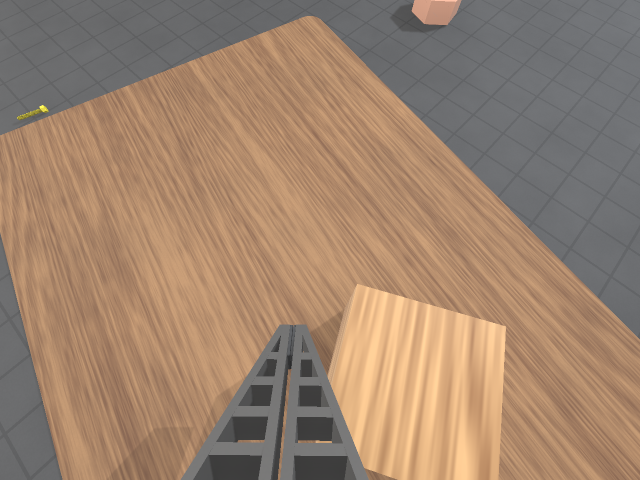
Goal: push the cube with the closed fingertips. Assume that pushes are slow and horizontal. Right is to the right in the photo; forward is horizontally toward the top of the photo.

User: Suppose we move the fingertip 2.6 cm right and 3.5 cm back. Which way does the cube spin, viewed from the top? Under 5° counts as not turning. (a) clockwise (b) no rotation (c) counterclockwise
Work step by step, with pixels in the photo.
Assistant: The push goes from [293, 331] to [361, 429].
In the photo, it goes mostly down.
The center of mass is at [397, 379]. Projected to the push's height, it's at [412, 382].
The push's line passes left of the center of mass.
Pushing down, left of the center of mass, turns it counterclockwise.
Answer: c
